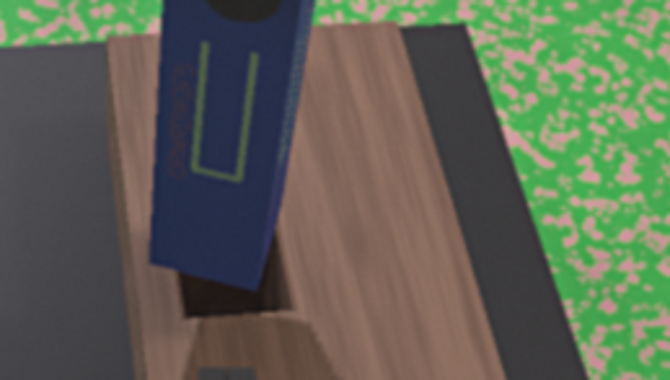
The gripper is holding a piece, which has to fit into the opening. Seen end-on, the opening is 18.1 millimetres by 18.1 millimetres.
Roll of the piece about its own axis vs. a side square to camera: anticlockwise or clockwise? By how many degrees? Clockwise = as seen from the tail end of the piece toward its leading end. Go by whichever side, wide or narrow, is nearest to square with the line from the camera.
Clockwise, 10°

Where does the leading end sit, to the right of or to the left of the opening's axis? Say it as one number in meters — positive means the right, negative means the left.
-0.0032

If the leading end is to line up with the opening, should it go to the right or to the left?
Right

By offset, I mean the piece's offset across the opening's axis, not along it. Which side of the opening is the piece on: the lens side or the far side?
the lens side

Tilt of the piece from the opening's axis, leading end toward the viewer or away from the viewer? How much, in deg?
Toward, 2°

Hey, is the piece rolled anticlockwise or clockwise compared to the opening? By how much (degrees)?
Clockwise, 22°
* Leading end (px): [215, 237]
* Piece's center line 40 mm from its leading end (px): [236, 53]
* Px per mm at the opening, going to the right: 5.9
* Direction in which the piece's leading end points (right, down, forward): [-0.05, 0.62, 0.79]
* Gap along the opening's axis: 0.0117 m
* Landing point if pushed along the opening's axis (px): [211, 280]
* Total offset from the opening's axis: 0.0043 m
